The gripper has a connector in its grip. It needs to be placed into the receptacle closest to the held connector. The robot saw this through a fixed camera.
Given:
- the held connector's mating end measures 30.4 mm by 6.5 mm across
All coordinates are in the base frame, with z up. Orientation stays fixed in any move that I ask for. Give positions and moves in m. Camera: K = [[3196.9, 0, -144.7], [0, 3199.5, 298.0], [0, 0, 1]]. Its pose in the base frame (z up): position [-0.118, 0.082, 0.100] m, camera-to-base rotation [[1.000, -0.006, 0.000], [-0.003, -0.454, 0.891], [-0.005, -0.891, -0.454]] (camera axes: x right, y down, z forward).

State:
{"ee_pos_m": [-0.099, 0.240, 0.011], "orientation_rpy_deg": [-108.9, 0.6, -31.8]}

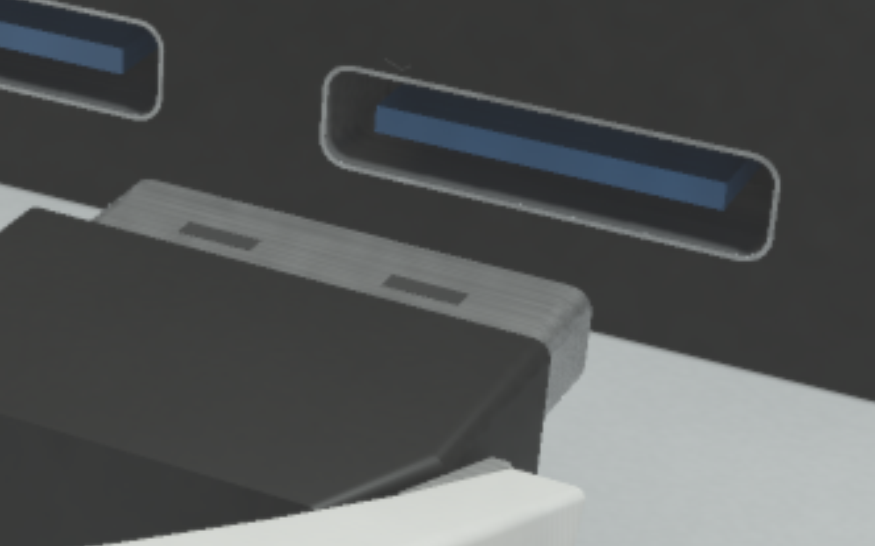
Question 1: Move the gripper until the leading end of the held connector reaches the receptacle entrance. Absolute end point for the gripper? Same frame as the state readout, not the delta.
[-0.084, 0.257, 0.011]
